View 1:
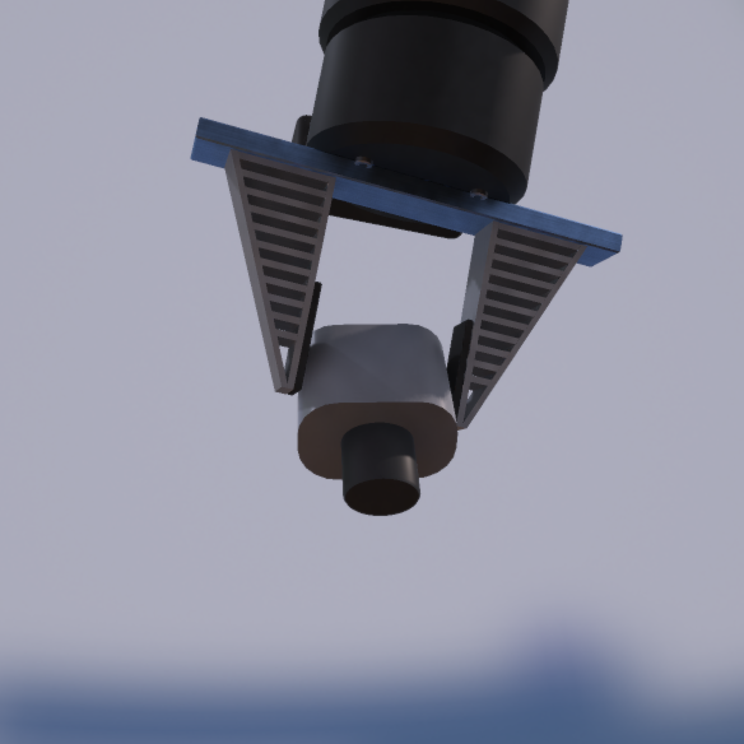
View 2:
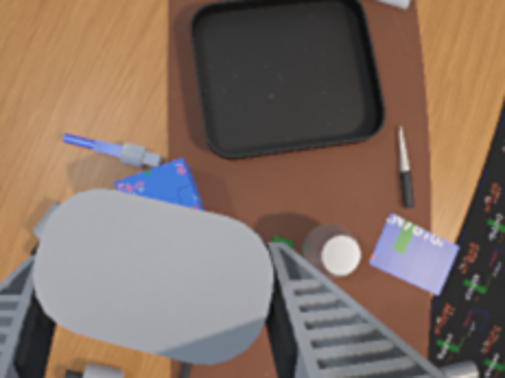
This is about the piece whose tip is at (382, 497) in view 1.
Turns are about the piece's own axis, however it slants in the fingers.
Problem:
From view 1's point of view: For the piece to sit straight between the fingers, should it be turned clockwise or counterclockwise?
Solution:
Clockwise
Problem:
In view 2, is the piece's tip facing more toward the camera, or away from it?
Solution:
Away
